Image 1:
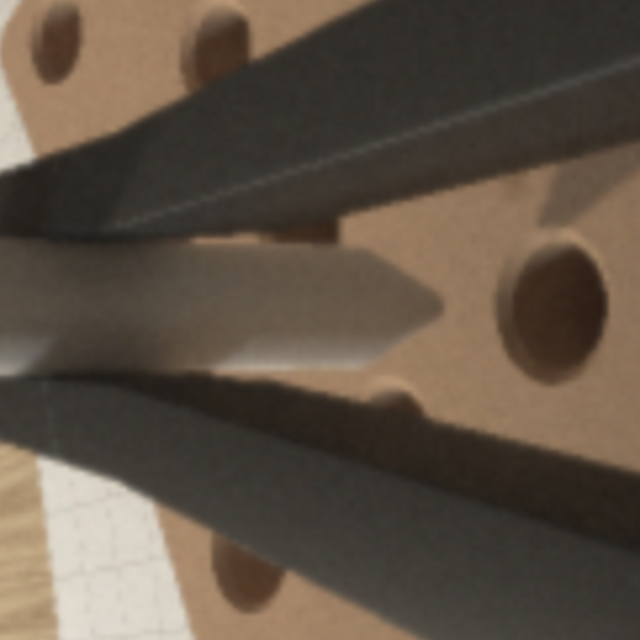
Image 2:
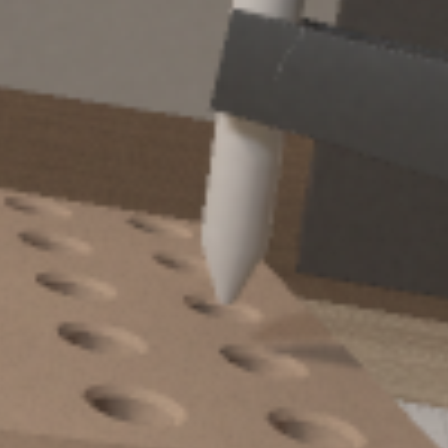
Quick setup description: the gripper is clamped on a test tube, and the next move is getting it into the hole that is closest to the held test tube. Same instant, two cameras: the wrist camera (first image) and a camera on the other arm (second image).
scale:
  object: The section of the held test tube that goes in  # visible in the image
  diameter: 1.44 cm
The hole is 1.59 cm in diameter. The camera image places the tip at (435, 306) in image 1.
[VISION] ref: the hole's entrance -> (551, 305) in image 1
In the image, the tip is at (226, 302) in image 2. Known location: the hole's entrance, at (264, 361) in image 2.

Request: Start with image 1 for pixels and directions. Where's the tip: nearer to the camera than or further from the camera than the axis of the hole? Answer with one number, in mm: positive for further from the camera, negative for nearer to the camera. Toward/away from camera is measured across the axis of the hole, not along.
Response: 11.2
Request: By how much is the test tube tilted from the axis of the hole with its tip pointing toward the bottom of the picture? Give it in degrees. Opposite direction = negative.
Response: -0.1
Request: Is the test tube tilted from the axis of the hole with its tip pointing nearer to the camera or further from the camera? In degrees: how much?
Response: nearer, 5.7°
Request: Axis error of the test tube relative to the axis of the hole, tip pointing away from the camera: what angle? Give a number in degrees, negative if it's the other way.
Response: -5.7
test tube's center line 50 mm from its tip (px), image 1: (91, 306)
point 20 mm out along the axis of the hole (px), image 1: (447, 305)
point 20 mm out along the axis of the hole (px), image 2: (287, 273)
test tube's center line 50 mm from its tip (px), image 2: (259, 66)
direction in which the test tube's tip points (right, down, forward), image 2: [-0.12, 0.96, 0.25]
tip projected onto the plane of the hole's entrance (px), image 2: (215, 345)
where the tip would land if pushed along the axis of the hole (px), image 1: (486, 306)
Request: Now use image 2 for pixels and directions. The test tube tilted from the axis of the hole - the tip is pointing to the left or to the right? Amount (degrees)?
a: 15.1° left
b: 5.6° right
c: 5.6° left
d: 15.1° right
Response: b
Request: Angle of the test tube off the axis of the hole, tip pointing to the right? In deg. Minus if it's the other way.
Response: 5.6
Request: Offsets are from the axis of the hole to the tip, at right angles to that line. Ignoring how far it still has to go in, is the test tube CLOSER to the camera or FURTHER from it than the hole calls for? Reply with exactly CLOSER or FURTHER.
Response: FURTHER
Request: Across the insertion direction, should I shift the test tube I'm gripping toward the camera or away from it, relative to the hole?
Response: I should shift it toward the camera.
